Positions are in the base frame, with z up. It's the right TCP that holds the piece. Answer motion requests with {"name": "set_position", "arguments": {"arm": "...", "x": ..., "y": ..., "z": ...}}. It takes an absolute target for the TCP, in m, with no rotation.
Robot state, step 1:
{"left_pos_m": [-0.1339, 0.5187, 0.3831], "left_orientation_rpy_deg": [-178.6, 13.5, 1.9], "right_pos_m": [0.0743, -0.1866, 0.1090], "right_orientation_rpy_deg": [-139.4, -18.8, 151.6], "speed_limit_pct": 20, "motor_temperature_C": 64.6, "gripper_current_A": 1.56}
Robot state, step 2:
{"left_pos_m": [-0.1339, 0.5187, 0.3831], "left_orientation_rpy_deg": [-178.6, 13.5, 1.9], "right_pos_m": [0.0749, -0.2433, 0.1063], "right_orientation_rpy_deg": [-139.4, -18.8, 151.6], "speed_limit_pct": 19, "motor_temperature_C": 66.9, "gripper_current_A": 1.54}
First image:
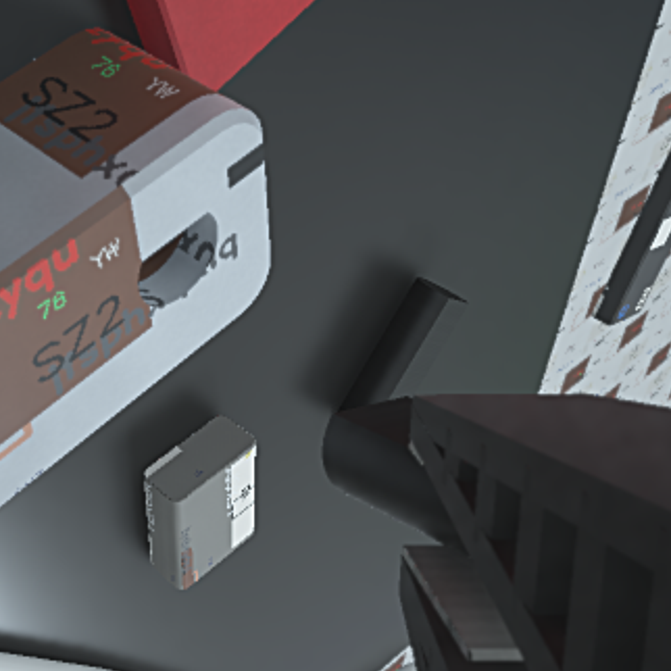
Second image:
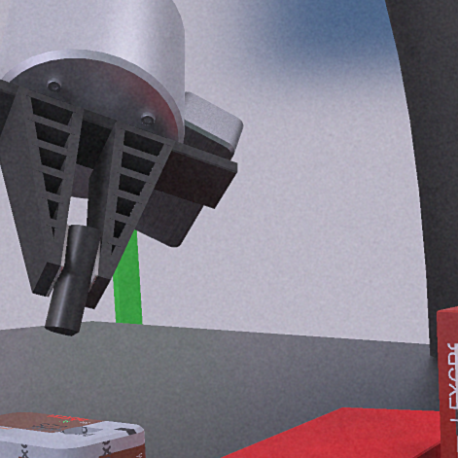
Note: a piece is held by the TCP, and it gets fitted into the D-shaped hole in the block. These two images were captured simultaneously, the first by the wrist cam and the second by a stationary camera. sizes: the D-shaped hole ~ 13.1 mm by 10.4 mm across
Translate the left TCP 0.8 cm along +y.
{"name": "set_position", "arguments": {"arm": "left", "x": -0.1339, "y": 0.5267, "z": 0.3831}}

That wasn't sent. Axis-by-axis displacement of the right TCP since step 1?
[0.0006, -0.0567, -0.0027]

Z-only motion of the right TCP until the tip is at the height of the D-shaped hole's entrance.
{"name": "set_position", "arguments": {"arm": "right", "x": 0.0749, "y": -0.2433, "z": 0.0746}}
